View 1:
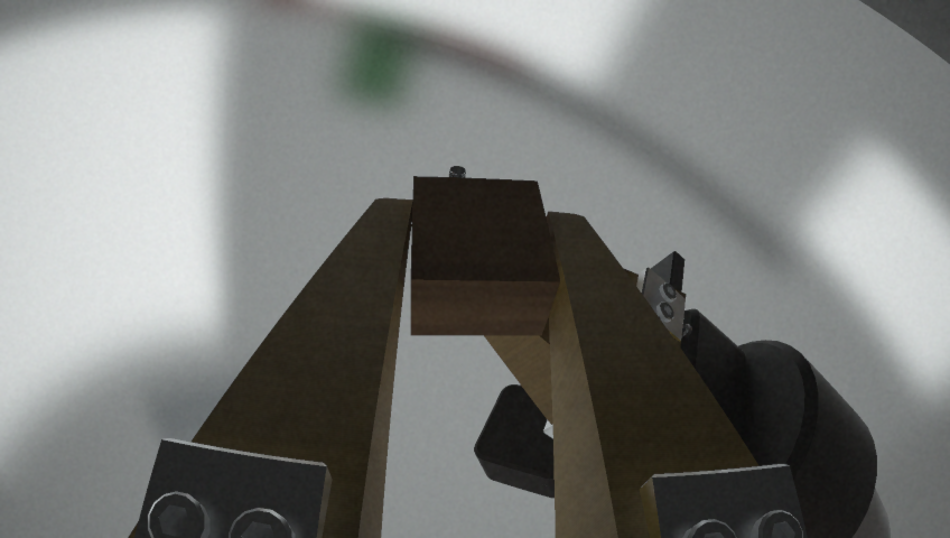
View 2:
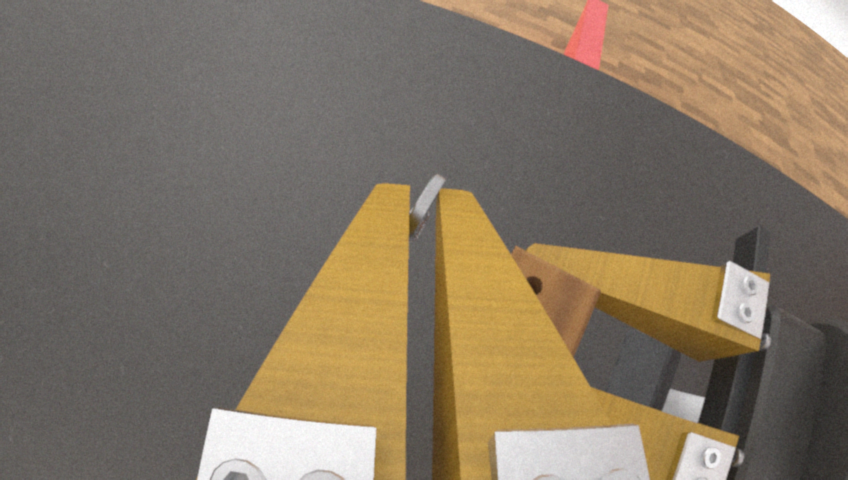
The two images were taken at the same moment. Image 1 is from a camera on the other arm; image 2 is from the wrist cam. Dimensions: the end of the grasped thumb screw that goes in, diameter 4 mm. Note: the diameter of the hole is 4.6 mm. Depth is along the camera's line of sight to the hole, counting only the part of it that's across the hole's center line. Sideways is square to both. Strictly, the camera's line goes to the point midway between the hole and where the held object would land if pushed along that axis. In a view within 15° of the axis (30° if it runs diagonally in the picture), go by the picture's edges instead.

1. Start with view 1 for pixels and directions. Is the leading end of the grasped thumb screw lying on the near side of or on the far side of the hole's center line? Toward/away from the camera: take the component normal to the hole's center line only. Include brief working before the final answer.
View 1: tip at [457, 169], hole at [450, 269]
View 2: tip at [410, 233], hole at [533, 285]
Let g be the gap along the axis, d the offset away from view 1's camera, and s the offset to the right in view 1
s ≈ -0.6 mm
In view 1 it looks -23.2 mm out along the axis: 0.66 g - 0.75 d = -23.2
In view 2 it looks -28.3 mm across the axis (down is positive): -0.9 d + 0.43 s = -28.3
Solving: g = 0.3 mm, d = 31.2 mm
So: Far side

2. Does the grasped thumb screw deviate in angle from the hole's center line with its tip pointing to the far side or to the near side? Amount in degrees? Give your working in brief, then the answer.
Tip at [457, 169]
10 mm back along its center line: [454, 205]
If it were straight, that would be at [454, 201]
The difference has a component of 3.9 px to the near side
At about 2.7 px/mm, that's 3.9 / 2.7 = 1.4 mm
Its tail end leans asin(1.4 / 10) = 8° that way, so its tip points to the far side
So: 8 degrees to the far side
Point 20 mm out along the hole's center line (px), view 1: [445, 328]
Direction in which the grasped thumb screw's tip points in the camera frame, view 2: [-0.18, 0.29, 0.94]
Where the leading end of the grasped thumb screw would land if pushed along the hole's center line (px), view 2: [410, 234]
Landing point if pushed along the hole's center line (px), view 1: [458, 168]
